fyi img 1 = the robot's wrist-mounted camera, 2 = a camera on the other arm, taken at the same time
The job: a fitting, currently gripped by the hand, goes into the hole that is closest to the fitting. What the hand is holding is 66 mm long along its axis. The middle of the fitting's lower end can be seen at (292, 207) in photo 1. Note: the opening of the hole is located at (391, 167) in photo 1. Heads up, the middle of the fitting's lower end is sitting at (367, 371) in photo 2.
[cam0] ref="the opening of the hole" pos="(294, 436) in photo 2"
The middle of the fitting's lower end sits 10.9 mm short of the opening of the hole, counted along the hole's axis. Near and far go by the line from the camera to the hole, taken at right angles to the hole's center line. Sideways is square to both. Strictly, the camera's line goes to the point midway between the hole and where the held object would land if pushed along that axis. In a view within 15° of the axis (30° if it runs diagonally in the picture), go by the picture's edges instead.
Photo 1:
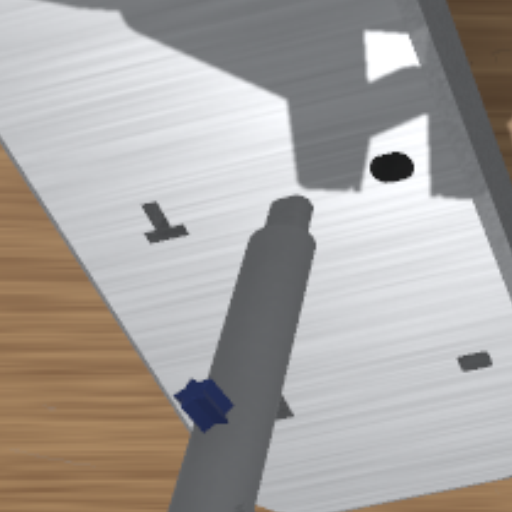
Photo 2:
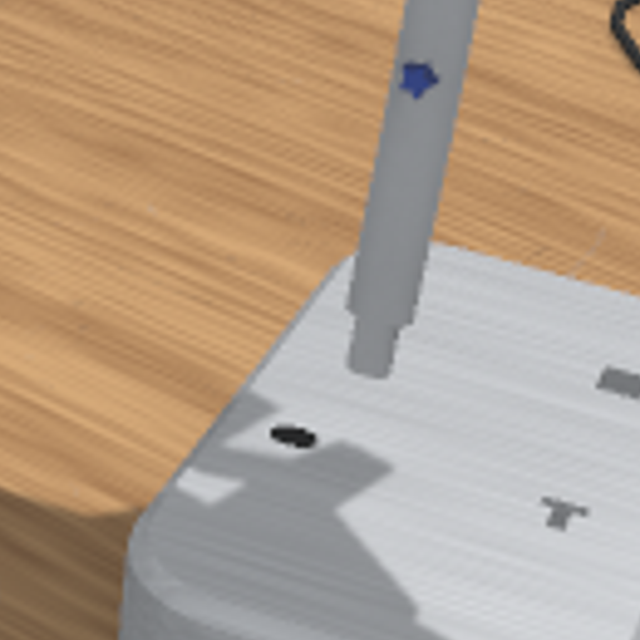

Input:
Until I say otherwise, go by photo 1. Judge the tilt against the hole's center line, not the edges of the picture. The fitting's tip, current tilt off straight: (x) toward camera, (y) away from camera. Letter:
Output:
x
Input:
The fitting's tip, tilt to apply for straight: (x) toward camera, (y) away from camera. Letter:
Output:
y
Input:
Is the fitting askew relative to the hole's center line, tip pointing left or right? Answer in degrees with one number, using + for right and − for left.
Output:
-6
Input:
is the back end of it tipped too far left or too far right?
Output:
right
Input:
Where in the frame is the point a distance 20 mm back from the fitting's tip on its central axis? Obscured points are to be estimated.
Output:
(250, 363)
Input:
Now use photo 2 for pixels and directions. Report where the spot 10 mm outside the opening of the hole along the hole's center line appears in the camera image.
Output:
(307, 343)
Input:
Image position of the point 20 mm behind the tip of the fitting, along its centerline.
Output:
(412, 155)
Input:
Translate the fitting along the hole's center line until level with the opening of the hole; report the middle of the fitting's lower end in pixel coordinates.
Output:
(352, 473)
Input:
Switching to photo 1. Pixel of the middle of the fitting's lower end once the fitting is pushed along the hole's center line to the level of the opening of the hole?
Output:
(317, 155)
